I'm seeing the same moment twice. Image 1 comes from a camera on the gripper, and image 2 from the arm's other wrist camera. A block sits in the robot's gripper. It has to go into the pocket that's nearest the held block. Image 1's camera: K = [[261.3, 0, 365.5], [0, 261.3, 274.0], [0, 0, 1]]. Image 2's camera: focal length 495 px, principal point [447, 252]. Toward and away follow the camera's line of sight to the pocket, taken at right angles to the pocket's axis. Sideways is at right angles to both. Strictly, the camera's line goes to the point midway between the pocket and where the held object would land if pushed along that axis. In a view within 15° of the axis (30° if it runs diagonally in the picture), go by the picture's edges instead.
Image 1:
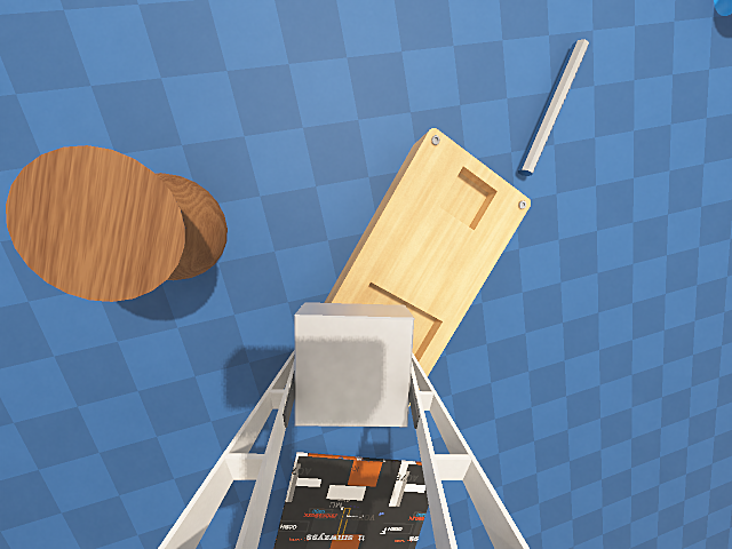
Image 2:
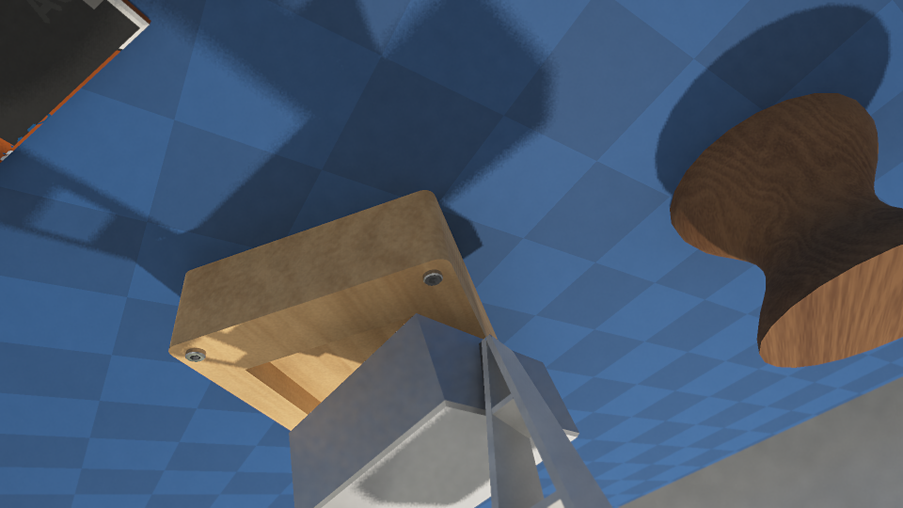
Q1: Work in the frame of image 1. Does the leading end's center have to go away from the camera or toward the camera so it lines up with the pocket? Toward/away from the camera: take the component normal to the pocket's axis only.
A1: Away

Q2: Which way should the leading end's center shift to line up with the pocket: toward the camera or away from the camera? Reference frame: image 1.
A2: Away

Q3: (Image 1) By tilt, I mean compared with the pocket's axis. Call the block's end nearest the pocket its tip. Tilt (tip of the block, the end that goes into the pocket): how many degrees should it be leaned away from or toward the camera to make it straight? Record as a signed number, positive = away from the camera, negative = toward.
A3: -5°

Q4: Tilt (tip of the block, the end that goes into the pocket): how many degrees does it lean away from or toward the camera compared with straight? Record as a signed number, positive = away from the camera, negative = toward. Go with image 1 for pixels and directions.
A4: 5°

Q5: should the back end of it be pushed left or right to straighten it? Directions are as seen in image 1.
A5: right

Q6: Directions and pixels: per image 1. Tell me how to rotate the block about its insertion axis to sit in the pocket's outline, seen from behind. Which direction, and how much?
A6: Clockwise, 28 degrees

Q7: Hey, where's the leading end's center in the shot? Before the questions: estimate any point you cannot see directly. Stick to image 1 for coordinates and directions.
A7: [353, 350]

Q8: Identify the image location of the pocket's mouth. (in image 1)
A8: [386, 340]

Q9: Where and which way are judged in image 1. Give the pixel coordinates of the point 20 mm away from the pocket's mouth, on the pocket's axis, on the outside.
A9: [395, 355]

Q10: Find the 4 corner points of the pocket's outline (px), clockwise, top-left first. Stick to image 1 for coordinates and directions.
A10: [370, 281], [442, 321], [400, 393], [325, 360]

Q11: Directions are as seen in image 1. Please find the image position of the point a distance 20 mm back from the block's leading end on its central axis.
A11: [353, 369]

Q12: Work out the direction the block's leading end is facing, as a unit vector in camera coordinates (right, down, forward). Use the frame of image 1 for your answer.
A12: [-0.03, -0.13, 0.99]

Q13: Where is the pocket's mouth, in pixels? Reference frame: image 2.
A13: [368, 380]

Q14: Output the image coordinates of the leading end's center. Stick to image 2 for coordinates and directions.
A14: [422, 393]

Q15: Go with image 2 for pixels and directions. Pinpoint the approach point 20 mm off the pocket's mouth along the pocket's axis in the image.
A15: [373, 444]

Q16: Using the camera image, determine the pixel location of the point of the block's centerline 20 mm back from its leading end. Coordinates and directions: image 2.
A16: [442, 462]

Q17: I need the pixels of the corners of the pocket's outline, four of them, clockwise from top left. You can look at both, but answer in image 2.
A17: [244, 369], [419, 314], [467, 389], [329, 430]

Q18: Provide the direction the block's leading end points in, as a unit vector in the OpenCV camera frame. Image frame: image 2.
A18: [-0.29, -0.67, 0.69]

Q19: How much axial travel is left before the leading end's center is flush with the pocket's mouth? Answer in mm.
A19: 13.8 mm

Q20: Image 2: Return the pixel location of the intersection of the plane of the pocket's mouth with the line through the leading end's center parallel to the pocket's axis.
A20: [415, 349]

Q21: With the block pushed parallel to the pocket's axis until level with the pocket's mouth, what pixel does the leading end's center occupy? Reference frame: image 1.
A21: [350, 340]

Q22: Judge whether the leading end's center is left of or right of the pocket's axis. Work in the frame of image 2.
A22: Right
